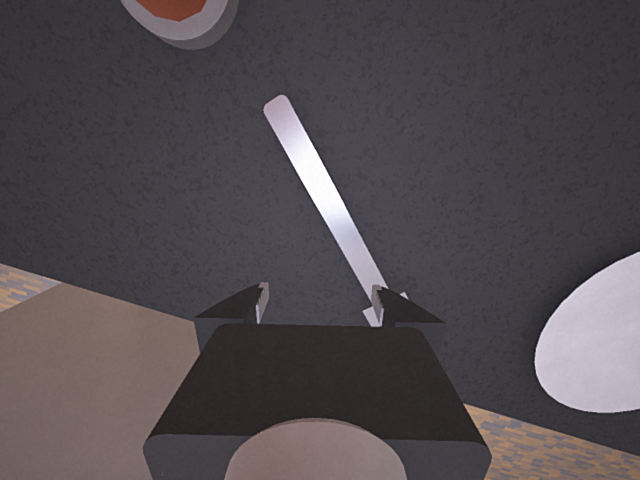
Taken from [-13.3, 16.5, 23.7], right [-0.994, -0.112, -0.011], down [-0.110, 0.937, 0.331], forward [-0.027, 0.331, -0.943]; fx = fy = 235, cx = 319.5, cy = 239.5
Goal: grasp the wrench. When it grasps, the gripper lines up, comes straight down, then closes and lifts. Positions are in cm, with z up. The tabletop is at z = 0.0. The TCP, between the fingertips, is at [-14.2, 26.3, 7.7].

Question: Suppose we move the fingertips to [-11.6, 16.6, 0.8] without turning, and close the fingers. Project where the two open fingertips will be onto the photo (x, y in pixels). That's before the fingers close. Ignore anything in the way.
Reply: [261, 155] and [348, 157]

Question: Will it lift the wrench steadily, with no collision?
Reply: No.
